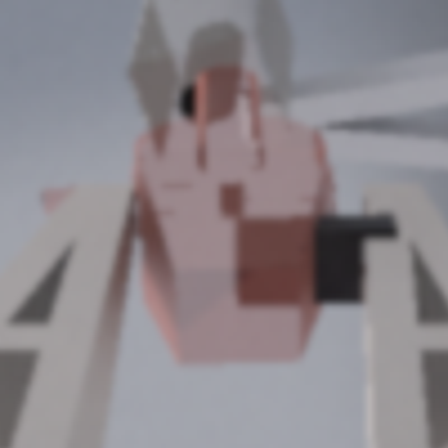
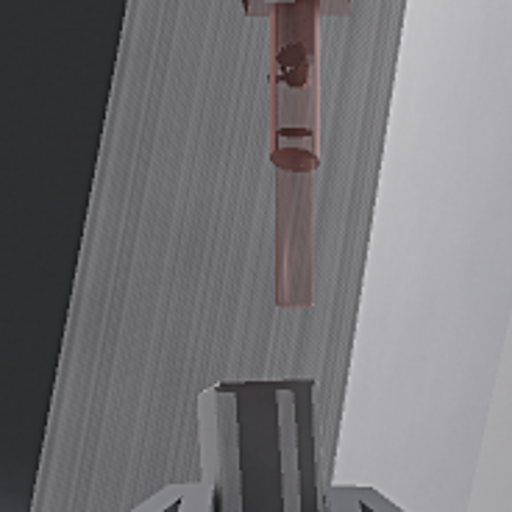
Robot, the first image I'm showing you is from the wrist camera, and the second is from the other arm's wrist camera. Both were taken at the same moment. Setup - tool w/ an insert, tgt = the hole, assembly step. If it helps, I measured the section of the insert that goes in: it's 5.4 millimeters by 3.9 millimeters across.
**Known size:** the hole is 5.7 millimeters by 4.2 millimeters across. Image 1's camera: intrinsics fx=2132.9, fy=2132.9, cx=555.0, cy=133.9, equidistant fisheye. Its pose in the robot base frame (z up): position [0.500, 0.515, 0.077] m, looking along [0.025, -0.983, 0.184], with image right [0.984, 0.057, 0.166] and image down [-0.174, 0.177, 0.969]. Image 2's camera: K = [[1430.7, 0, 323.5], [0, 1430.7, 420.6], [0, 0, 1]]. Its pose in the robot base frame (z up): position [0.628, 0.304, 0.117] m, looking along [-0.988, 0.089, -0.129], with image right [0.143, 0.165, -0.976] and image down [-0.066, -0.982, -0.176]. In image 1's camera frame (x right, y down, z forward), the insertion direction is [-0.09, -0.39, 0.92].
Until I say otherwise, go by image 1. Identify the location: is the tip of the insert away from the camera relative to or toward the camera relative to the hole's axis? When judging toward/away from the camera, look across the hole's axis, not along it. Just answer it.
Toward

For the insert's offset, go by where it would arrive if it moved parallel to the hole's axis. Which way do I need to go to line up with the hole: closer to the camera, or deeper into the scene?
Deeper into the scene.

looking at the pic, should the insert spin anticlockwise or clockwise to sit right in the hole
anticlockwise

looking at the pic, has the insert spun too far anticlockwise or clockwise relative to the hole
clockwise

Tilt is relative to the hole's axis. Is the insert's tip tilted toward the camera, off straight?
No.

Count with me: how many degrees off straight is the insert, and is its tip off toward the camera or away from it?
4.3 degrees, away from the camera.

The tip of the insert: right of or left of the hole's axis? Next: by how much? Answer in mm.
Right, 1.5 mm

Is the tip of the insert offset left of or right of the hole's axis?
Right

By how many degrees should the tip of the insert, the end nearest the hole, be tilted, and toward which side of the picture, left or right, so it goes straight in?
3.0° to the right
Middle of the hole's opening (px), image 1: (207, 102)
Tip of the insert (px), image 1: (227, 85)
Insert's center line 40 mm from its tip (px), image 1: (235, 261)
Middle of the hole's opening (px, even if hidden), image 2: (255, 386)
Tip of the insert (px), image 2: (294, 305)
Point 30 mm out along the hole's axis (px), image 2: (239, 114)
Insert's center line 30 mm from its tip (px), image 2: (295, 25)
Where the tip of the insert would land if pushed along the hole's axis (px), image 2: (299, 381)
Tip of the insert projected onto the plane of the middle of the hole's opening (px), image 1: (231, 52)

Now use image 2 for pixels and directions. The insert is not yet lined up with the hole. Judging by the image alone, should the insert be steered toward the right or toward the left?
Toward the left

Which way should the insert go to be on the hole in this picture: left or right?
left
